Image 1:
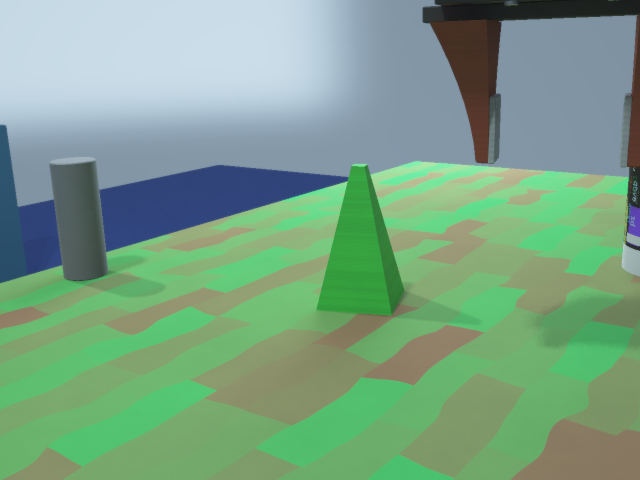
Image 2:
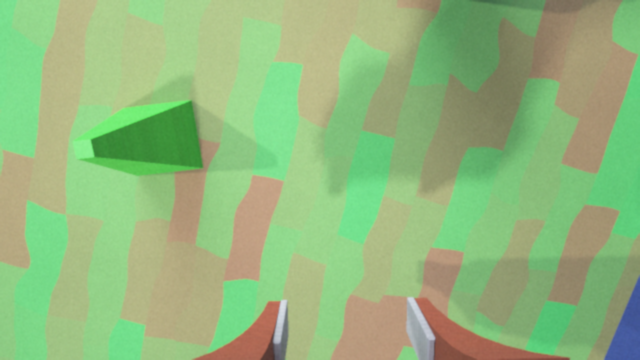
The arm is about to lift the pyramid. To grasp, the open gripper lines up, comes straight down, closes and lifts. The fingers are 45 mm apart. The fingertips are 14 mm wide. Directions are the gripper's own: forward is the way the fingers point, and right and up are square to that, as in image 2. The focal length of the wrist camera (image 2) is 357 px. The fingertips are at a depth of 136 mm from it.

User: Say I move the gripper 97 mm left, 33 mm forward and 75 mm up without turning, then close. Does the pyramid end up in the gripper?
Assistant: Yes
